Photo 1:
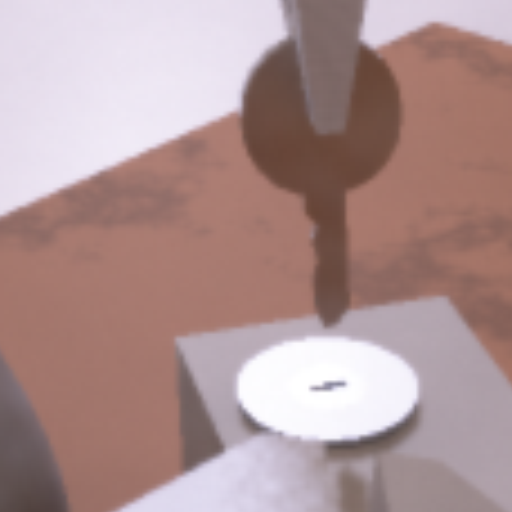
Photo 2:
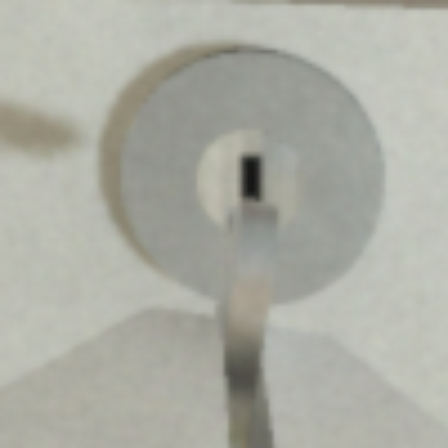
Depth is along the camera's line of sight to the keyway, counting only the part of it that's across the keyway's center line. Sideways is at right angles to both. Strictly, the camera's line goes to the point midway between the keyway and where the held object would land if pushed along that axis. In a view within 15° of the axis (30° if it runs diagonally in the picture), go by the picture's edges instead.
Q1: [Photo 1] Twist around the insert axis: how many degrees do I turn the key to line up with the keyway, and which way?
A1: 9°, counterclockwise
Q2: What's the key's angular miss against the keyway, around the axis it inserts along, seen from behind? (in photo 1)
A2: 9 degrees clockwise
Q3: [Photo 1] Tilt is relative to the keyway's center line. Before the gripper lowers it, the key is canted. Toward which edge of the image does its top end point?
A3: Left
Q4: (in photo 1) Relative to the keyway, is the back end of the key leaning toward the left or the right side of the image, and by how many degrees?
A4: Toward the left side, 3 degrees
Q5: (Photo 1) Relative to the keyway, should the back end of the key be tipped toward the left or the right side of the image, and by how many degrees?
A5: Toward the right side, 3 degrees
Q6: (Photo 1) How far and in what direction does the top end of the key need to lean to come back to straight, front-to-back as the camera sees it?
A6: 8° toward the camera
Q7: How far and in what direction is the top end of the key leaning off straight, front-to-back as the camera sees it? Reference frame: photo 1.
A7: 8° away from the camera
